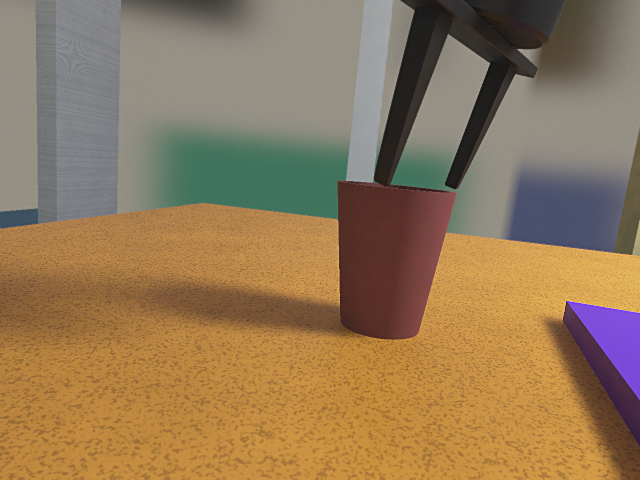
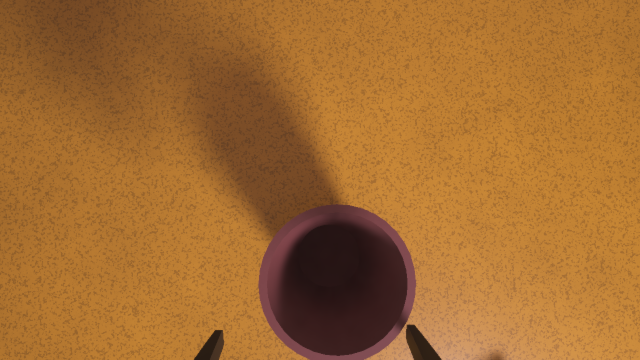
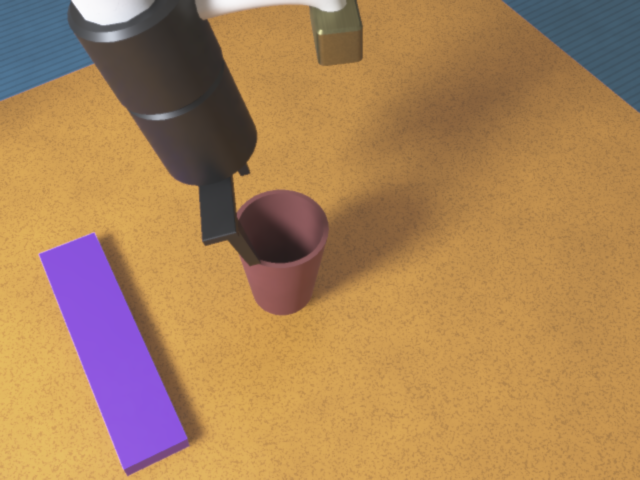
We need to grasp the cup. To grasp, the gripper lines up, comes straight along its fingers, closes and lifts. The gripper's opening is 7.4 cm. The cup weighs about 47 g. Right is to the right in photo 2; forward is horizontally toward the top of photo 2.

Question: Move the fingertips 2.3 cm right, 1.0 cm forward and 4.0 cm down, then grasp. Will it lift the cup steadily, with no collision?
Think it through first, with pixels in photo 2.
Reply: Open fingertips: [288, 287] and [429, 283]
Their height above the table: 4.3 cm
Way in: a finger hits the cup at [281, 339].
Answer: No

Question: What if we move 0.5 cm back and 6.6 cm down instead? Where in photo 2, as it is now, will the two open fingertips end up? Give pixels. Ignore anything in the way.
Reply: [251, 303] and [376, 299]

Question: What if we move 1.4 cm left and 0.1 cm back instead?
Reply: [189, 339] and [372, 333]
